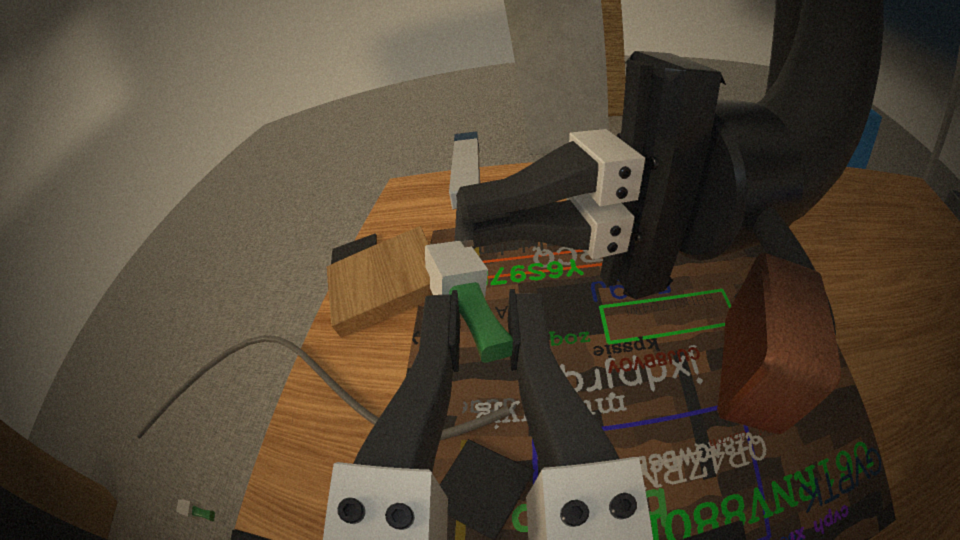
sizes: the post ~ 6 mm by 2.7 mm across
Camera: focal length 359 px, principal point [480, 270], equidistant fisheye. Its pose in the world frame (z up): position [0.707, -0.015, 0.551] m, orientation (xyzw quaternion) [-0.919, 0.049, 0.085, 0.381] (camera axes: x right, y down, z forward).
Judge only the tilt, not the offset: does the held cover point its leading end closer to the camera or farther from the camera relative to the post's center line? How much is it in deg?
Farther, 10°

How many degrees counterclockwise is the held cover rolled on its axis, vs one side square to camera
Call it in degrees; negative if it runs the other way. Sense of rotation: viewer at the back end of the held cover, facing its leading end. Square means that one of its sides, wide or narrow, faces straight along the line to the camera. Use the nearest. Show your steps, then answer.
Across its leading end, its midline runs from [424, 256] to [460, 251]
Square to the camera, that would run from [426, 263] to [458, 244]
So it's rolled about 26° clockwise
Answer: -26

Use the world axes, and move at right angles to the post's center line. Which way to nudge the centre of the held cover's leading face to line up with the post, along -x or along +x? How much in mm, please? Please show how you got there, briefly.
Move right ≈ 6.7 mm, along [0.96, -0.01, -0.28]
Move farther from the camera ≈ -2.5 mm, along [-0.28, -0.03, -0.96]
x: 6.7 × 0.96 + -2.5 × -0.28 = 7.1 mm
Answer: +x, 7.1 mm

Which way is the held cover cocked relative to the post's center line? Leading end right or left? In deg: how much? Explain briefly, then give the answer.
Leading end at [442, 253]
30 mm back along its center line: [476, 312]
If it were straight, that would be at [436, 328]
The difference has a component of 38.9 px right
At about 3.85 px/mm, that's 38.9 / 3.85 = 10.1 mm
Its back end leans asin(10.1 / 30) = 20° that way, so its leading end points left
Answer: Left, 20°

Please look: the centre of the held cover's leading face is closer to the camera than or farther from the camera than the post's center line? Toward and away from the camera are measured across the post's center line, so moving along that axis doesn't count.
Farther

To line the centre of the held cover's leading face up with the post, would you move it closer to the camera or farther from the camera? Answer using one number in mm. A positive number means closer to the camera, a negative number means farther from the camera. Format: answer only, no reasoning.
+2.5

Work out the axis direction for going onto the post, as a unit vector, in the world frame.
[0.00, 1.00, -0.03]

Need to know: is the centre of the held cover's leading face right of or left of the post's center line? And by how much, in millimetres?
Left, 6.7 mm

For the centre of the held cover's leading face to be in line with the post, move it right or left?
Right

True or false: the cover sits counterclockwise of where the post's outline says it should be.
False.

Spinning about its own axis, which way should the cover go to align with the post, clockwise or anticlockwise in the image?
It should go anticlockwise.

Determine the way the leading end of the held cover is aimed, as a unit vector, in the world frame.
[-0.37, 0.93, -0.08]
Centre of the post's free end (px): [464, 243]
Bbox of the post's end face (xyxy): [454, 239, 473, 248]
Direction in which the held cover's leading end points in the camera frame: [-0.37, -0.54, 0.76]
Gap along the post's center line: 2.6 mm
